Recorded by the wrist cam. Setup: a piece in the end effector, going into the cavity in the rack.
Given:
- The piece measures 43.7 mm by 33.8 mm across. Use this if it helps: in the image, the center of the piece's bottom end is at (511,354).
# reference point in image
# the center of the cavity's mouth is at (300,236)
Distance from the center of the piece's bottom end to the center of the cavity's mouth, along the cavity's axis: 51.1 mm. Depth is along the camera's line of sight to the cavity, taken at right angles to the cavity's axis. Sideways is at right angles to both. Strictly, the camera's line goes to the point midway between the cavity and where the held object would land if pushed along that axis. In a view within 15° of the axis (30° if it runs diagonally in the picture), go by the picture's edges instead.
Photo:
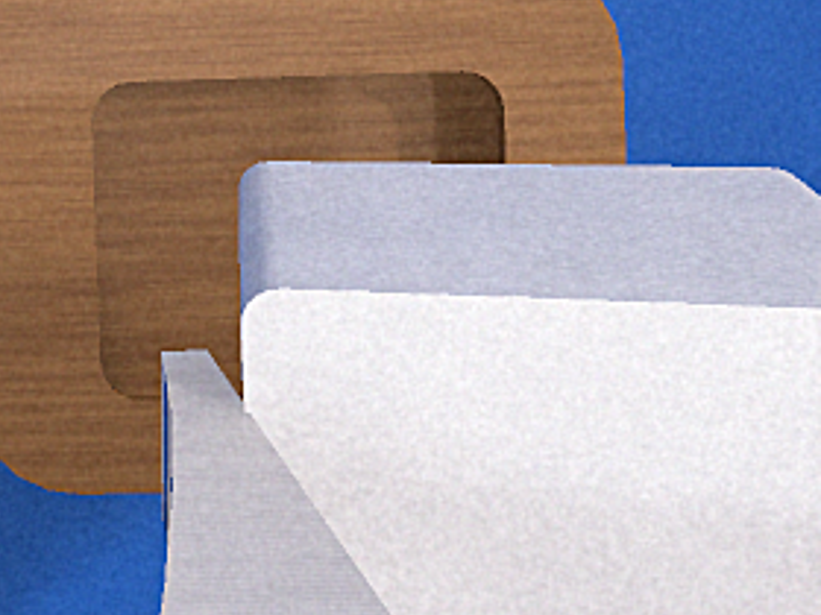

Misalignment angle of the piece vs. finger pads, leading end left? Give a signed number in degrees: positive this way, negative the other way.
-17
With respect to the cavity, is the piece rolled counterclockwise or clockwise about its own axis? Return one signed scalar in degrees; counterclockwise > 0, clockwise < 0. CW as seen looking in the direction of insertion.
1
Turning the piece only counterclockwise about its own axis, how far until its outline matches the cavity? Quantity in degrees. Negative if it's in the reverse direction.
-1
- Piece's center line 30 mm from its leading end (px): (580,506)
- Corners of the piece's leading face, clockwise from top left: (237,160), (807,167), (808,563), (250,518)
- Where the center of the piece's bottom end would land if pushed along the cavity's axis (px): (307,241)
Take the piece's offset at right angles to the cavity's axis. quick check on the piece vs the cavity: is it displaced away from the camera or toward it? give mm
away from the camera, 1.0 mm
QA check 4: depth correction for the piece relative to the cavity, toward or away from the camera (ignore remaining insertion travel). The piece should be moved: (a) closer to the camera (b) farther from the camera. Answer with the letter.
a
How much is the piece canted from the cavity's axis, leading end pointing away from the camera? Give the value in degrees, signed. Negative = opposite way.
11
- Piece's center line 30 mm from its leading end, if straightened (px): (716,467)
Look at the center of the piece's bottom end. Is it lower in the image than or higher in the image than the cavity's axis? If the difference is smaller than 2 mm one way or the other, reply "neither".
neither
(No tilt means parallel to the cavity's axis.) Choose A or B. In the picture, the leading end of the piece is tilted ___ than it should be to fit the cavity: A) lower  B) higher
B
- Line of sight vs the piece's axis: 21 degrees
